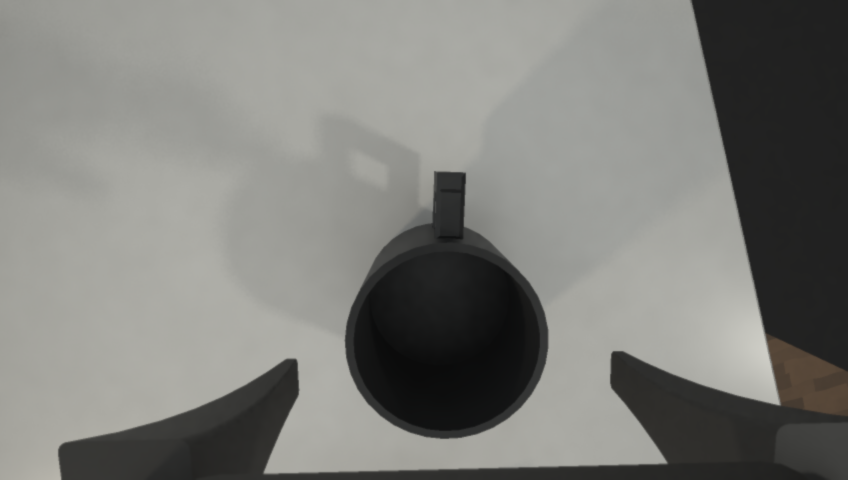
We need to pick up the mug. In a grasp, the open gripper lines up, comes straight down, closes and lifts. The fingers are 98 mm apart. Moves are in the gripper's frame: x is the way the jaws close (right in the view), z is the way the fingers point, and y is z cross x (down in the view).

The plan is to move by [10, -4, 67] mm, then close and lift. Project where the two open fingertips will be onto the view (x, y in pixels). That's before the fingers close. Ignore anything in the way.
[355, 305] and [575, 300]

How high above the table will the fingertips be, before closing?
53 mm

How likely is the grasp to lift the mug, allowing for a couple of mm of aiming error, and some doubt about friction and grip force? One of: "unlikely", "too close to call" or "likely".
too close to call

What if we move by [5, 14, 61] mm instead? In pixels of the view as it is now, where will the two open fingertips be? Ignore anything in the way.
[343, 348] and [567, 343]

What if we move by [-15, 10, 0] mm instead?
[251, 408] and [561, 401]

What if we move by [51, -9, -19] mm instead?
[468, 369] and [824, 360]

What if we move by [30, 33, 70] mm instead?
[403, 381] and [615, 376]

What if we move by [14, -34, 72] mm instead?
[362, 236] and [581, 231]

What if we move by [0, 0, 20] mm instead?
[312, 352] and [588, 346]

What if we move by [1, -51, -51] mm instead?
[231, 235] and [720, 224]

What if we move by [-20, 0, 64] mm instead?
[286, 318] and [509, 313]
